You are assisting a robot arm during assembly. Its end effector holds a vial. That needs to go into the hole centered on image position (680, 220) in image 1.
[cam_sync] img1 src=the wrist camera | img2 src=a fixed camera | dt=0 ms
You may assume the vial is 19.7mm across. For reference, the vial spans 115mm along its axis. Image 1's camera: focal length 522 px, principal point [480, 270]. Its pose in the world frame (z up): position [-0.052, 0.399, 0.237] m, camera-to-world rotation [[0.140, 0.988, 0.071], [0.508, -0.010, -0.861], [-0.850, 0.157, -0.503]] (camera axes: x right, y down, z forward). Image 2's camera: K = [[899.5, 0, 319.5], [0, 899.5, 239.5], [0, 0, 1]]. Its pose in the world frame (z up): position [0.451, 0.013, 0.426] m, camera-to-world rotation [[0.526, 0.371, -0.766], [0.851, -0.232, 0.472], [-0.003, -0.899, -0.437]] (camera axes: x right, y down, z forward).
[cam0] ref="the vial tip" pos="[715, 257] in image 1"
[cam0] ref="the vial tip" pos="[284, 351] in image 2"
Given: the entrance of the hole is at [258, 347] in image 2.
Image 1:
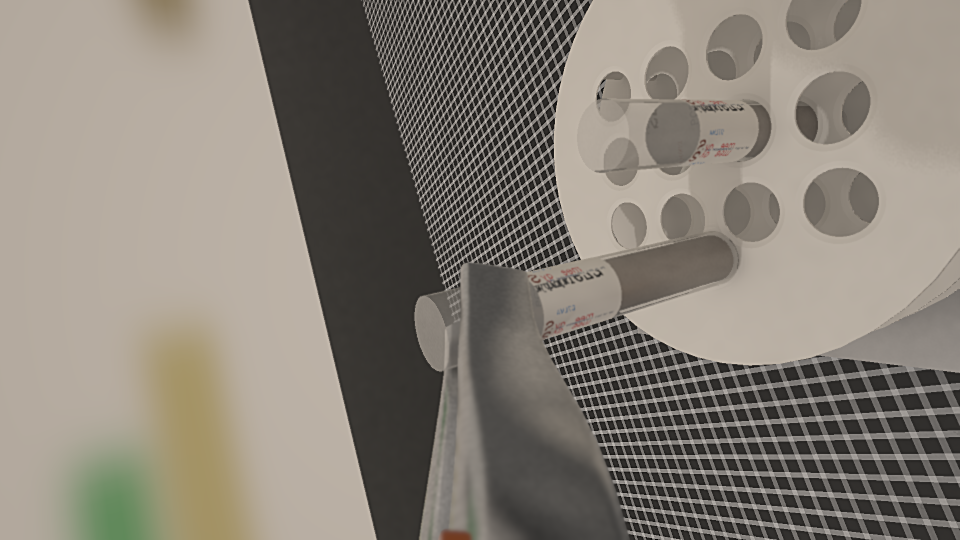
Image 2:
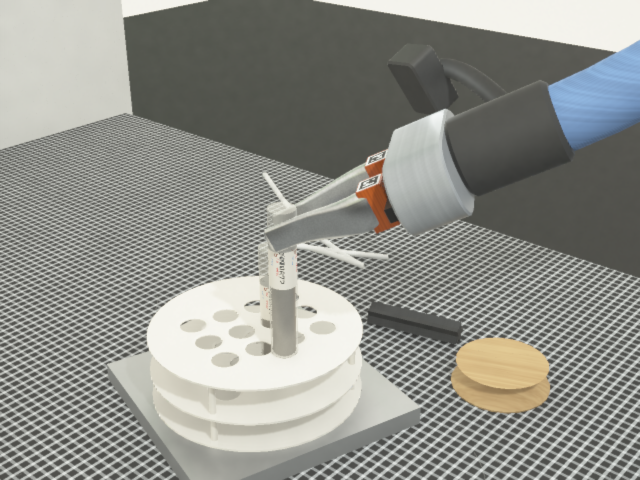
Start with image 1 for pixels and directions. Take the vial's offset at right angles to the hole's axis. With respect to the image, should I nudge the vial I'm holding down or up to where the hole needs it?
up
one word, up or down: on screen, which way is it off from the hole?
down
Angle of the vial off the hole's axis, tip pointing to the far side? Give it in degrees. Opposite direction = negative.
-1
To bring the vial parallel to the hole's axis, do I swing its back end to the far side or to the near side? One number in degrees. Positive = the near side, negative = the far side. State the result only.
+1
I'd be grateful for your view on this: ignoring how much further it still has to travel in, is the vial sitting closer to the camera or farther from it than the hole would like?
closer
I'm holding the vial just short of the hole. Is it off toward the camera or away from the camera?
It's off toward the camera.
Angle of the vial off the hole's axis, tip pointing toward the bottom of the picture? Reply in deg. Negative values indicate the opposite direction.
-1
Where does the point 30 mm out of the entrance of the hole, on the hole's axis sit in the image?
[624, 229]
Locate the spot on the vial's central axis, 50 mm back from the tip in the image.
[615, 284]
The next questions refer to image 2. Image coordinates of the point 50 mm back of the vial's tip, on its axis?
[283, 291]
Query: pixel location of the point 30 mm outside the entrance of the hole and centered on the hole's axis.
[257, 312]
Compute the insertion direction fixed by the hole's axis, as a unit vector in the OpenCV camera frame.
[0.00, 0.90, 0.44]
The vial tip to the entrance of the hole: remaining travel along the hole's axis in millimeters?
0.4 mm
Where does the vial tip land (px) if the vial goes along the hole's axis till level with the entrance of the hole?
[284, 351]
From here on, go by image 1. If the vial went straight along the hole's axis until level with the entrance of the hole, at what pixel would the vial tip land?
[715, 257]
